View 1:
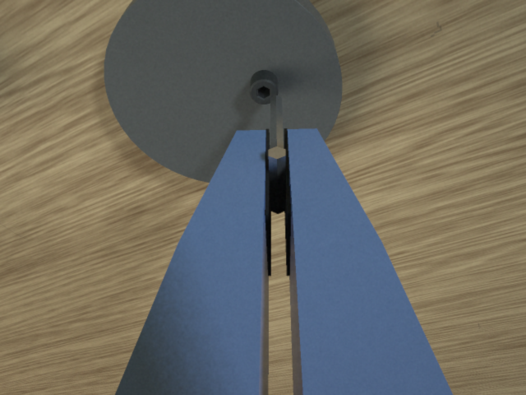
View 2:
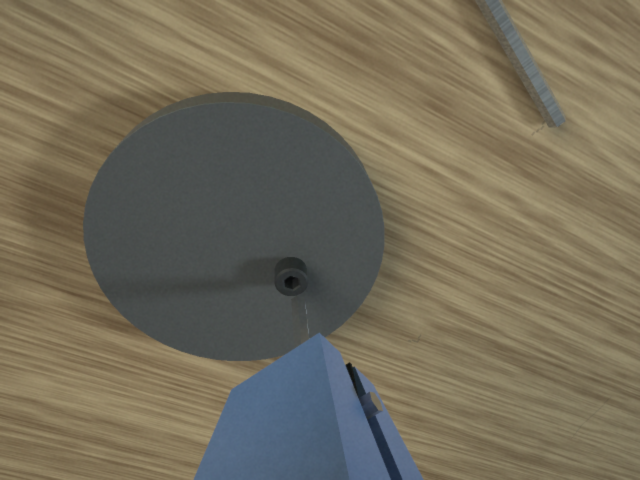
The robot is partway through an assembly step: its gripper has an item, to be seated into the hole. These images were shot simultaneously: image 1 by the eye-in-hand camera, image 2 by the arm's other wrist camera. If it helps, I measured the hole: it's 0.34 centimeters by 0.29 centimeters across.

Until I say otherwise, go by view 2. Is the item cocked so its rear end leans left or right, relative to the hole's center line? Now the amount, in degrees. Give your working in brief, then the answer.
Tip at x=298, y=300
10 mm back along its center line: x=301, y=333
If it were straight, that would be at x=301, y=333
The difference has a component of 0.0 px left
At about 5.43 px/mm, that's 0.0 / 5.43 = 0.0 mm
Its rear end leans asin(0.0 / 10) = 0° that way
Answer: 0°
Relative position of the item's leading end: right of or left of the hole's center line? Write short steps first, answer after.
Tip at x=298, y=300, hole at x=291, y=283
Gap along the axis ≈ 2.2 mm
Pushed straight in, it lands at x=297, y=294
Its miss has a component of 5.4 px right
Scale that way ≈ 4.88 px/mm
Offset = 5.4 / 4.88 = 1.1 mm
Answer: right
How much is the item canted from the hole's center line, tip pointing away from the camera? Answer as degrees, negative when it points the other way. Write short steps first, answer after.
If it were straight, the item would be seen about 37° from end-on
It's seen about 37° from end-on
Its rear end leans 37 - 37 = 0°
Answer: 0
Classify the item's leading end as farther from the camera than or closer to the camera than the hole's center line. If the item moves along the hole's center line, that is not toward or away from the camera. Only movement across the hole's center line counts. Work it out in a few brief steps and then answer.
View 2: tip at x=298, y=300, hole at x=291, y=283
View 1: tip at x=276, y=100, hole at x=263, y=93
Let g be the gap along the axis, d the offset away from view 2's camera, and s the offset to the right in view 2
s ≈ 1.1 mm
In view 2 it looks 3.6 mm out along the axis: 0.57 g + 0.82 d - 0.01 s = 3.6
In view 1 it looks 3.0 mm across the axis (right is positive): 0.85 d + 0.53 s = 3.0
Solving: g = 2.2 mm, d = 2.8 mm
Answer: farther
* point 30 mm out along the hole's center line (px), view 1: x=261, y=179
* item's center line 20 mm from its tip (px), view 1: x=277, y=155
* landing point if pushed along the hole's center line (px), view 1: x=276, y=95
